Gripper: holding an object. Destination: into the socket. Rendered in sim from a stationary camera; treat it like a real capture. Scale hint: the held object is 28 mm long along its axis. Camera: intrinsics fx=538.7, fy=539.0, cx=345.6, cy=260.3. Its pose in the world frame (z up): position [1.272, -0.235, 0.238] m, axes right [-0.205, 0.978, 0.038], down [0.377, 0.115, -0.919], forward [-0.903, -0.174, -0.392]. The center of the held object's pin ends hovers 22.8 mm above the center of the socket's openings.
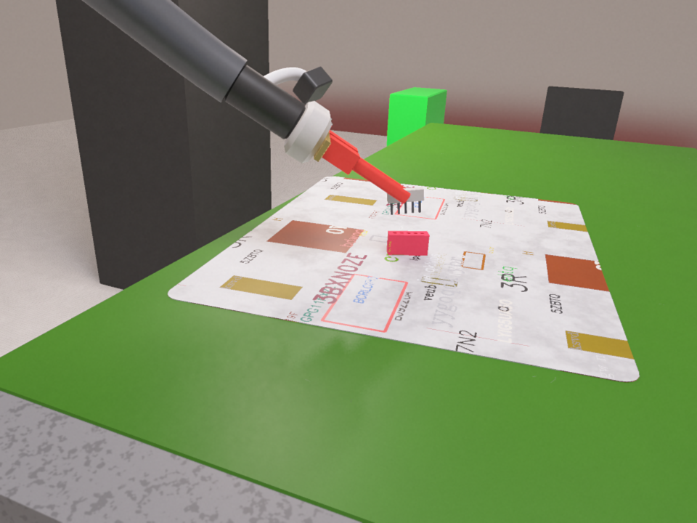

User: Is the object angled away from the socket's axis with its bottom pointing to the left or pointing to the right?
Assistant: Right
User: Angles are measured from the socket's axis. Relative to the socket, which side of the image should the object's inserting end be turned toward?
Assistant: Left
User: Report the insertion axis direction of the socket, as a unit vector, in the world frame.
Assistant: [0.00, 0.00, -1.00]
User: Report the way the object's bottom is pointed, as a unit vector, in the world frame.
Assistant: [-0.04, 0.10, -0.99]
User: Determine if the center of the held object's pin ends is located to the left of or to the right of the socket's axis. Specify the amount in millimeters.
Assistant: Left, 5.2 mm
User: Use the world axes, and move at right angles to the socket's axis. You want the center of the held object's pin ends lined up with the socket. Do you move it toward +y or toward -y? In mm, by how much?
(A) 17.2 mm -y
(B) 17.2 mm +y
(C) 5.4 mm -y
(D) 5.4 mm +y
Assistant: D
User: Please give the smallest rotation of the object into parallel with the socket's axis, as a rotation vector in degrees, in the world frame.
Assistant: [-6, -2, 0]
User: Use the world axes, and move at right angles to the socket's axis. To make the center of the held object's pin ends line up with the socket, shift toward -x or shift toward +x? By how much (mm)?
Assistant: Can't tell exactly from this view: somewhere between 7.0 mm -x and 7.0 mm +x. A closer look or another angle would help.
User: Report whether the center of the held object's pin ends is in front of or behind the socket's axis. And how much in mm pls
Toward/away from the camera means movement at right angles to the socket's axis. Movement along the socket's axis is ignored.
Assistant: Hard to tell from this view: probably between 7.0 mm in front and 7.0 mm behind. A closer look or another angle would help.
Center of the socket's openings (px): (408, 233)
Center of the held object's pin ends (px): (405, 213)
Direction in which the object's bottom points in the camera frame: [0.07, 0.91, 0.41]
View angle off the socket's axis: 70 degrees
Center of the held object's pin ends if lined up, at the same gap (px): (410, 214)
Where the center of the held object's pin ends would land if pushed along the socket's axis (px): (404, 232)
